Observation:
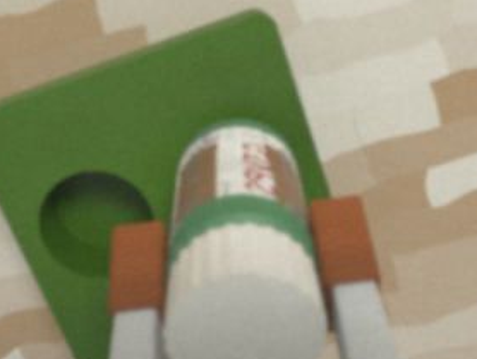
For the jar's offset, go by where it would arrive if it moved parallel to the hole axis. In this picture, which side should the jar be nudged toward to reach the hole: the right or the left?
It should be nudged toward the left.

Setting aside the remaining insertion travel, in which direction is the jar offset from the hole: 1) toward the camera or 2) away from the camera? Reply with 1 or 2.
1

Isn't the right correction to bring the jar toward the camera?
No

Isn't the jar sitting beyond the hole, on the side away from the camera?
No

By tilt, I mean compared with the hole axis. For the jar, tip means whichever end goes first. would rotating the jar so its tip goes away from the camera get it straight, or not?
yes

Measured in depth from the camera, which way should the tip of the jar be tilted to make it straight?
Away from the camera
